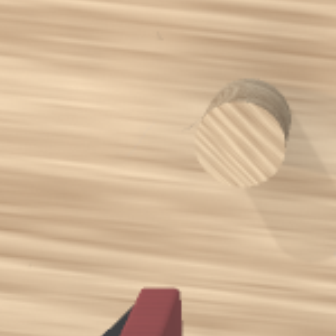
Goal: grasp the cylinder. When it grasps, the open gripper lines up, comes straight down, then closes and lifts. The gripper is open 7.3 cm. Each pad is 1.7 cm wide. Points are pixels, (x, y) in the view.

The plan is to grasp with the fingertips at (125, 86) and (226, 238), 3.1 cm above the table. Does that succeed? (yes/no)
no
